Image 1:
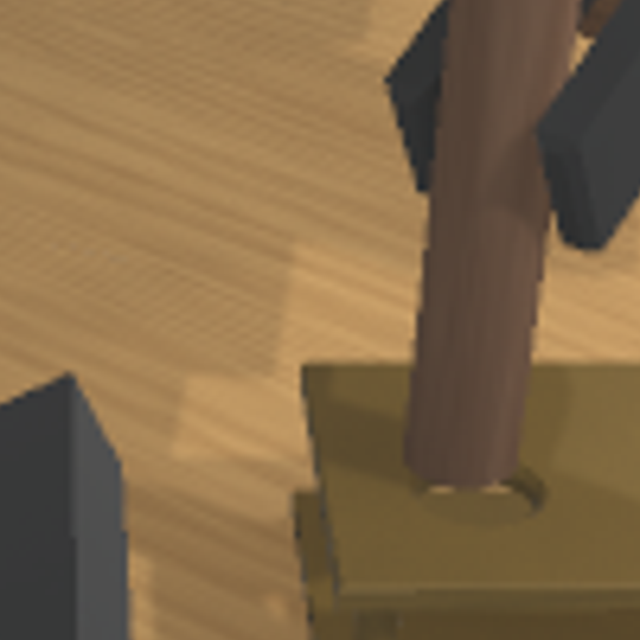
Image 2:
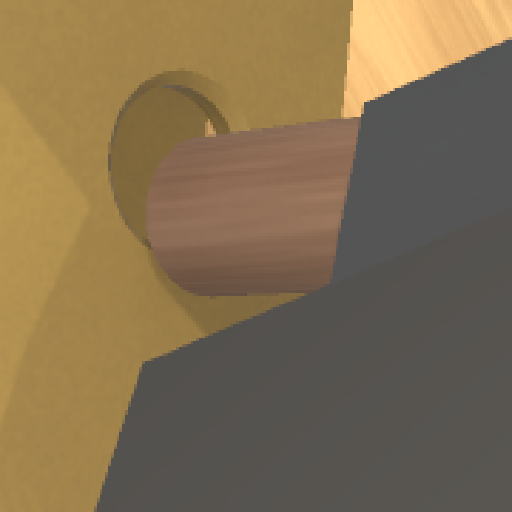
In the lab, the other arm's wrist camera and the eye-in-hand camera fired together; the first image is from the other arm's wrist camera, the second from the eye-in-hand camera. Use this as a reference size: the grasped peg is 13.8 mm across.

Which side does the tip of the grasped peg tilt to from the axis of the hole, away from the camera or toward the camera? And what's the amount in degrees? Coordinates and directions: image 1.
0°
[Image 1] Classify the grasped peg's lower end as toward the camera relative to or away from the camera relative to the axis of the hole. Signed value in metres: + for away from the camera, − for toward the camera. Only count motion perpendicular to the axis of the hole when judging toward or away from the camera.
0.0038
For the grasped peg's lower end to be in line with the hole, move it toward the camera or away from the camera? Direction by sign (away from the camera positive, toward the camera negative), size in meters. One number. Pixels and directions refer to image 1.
-0.0038
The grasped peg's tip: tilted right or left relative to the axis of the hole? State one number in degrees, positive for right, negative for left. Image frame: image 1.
-1
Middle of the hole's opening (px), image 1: (477, 489)
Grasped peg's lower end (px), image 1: (459, 457)
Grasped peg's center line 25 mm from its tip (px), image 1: (482, 274)
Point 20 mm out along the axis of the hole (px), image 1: (493, 342)
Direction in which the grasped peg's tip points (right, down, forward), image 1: [-0.02, 0.81, 0.58]
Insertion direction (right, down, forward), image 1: [0.00, 0.82, 0.57]
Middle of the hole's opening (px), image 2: (185, 165)
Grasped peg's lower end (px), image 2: (210, 215)
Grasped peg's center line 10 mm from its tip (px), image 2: (290, 209)
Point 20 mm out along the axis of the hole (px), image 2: (353, 149)
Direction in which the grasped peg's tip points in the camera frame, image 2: [-0.79, 0.11, 0.61]
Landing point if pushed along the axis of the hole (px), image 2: (196, 216)
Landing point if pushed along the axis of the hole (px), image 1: (458, 470)
